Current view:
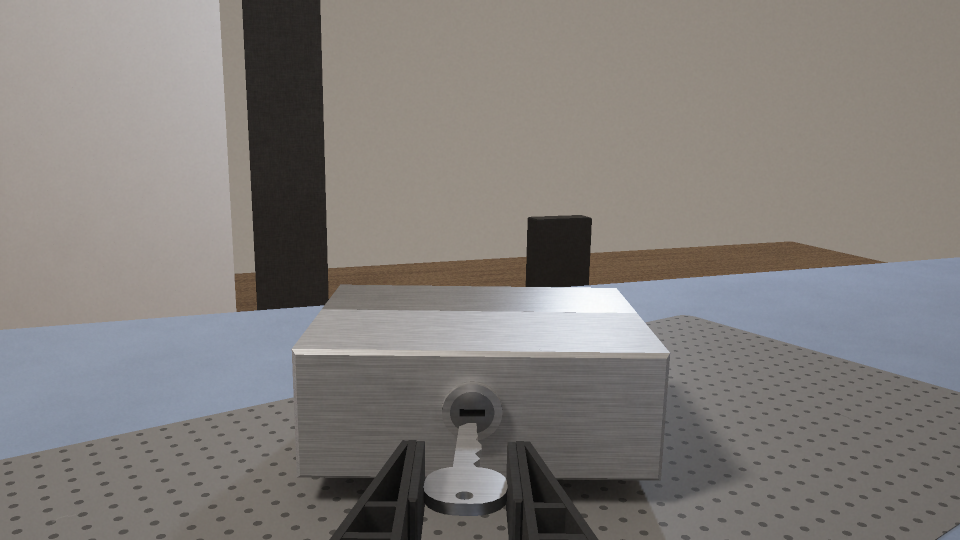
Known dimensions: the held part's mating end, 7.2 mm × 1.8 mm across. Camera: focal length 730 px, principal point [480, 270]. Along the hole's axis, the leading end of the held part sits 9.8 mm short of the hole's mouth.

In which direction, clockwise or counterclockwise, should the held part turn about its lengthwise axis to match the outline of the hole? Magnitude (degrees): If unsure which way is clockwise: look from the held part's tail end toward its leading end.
0.0 deg
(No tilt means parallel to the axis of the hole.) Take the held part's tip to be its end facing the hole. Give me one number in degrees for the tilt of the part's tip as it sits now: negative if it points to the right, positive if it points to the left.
-2.3°
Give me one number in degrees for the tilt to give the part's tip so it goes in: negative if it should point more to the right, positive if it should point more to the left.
+2.3°
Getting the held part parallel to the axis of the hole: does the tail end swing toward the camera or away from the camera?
Away
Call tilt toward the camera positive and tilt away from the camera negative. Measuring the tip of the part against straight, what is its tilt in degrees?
-3.3°
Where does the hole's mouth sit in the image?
[472, 412]
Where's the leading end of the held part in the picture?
[472, 426]
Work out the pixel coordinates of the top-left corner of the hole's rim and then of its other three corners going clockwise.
[459, 409], [485, 409], [485, 416], [459, 416]
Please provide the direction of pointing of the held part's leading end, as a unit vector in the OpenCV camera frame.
[0.03, -0.15, 0.99]
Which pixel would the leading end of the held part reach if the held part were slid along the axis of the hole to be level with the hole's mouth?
[472, 412]
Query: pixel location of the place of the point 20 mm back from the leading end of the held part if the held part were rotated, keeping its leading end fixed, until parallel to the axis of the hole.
[472, 458]
